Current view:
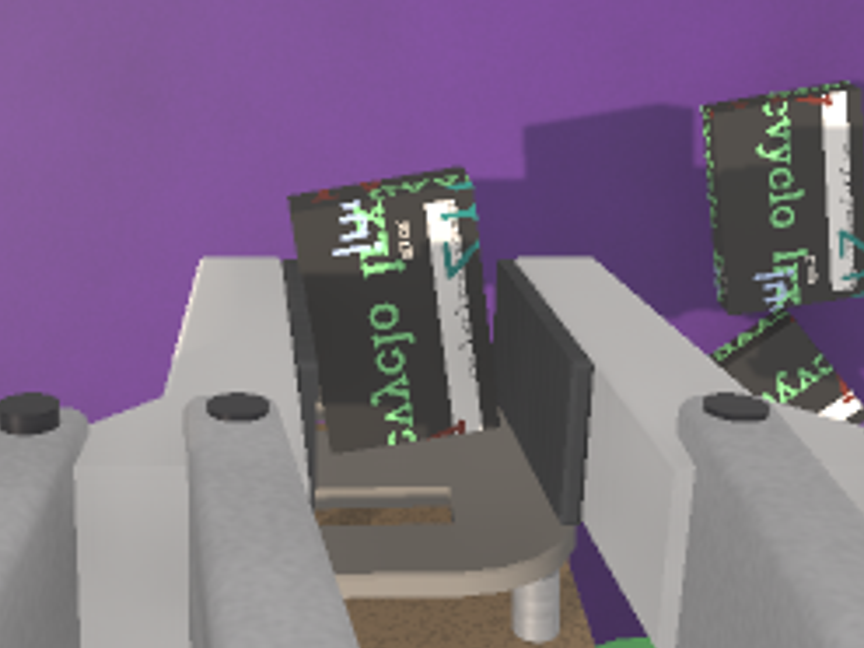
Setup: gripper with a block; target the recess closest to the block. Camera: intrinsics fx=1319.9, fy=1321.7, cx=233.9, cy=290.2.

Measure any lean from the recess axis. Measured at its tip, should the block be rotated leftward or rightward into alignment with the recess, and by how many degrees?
Leftward, 6°
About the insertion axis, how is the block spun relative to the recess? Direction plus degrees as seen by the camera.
CCW 4°
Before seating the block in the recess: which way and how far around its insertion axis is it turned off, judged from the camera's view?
counterclockwise 4°
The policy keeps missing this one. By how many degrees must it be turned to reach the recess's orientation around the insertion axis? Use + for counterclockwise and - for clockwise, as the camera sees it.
-4°
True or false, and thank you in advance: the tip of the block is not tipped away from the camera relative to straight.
False
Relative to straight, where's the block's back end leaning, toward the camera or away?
It's leaning toward the camera.
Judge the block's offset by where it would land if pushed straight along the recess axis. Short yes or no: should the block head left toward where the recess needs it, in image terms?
Yes
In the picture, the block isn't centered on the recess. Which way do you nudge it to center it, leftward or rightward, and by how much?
Leftward, 7 mm
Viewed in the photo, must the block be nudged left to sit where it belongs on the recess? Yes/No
Yes
